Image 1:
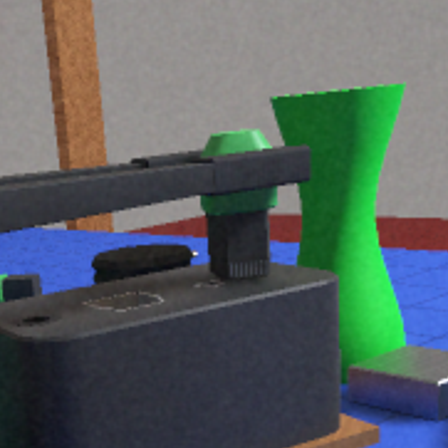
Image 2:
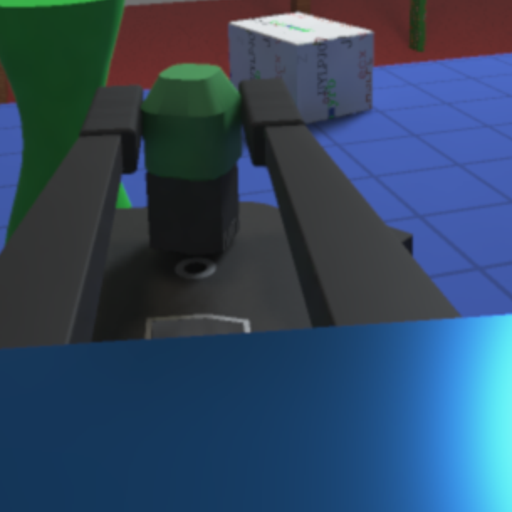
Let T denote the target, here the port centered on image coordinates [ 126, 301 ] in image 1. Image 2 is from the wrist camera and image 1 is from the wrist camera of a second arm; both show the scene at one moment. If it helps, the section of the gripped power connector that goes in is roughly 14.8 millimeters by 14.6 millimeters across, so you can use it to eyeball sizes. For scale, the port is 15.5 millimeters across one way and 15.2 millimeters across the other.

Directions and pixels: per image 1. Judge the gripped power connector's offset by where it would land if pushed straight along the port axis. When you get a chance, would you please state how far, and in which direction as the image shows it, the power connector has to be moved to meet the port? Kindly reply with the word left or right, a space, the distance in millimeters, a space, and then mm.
left 29.7 mm

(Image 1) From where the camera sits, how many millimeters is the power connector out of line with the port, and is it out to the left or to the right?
29.7 mm, to the right

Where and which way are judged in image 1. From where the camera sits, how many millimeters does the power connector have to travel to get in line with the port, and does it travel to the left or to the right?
29.7 mm, to the left

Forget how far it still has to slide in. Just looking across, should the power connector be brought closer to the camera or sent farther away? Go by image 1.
closer

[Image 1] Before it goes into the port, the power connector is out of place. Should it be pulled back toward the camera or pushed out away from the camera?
Pulled back

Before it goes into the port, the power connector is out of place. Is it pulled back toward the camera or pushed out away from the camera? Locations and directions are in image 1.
Pushed out
